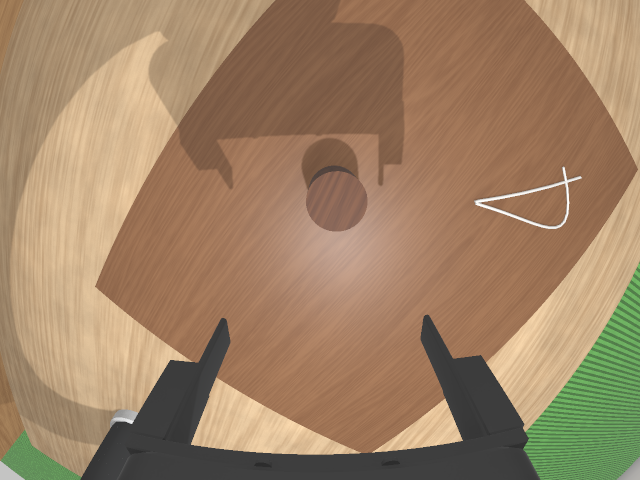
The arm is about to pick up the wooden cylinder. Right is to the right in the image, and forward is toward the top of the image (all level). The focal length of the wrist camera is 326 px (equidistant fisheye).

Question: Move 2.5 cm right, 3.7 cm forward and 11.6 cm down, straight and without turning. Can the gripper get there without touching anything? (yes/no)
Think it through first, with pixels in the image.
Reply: Path of the gripper's tip: (325, 331) to (356, 208)
Height above the table: 14.8 cm to 3.2 cm
Nothing is in the way.
Answer: yes
